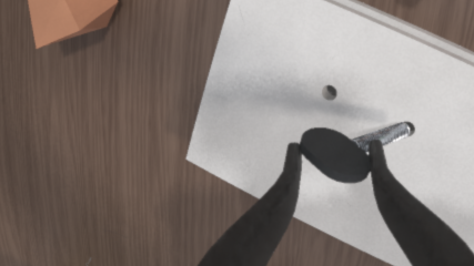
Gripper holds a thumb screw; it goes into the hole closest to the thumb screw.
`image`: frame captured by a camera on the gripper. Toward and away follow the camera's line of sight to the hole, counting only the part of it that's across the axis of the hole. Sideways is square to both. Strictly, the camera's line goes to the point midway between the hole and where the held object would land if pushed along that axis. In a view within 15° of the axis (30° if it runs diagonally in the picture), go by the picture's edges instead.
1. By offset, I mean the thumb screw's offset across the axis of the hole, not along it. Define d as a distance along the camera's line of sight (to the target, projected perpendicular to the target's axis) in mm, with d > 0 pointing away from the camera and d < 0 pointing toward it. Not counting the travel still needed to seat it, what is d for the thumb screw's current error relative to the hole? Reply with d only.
-2.2

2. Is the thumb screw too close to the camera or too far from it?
Too close

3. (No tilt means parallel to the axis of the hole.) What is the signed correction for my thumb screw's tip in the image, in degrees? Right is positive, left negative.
-26°

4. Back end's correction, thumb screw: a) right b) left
a
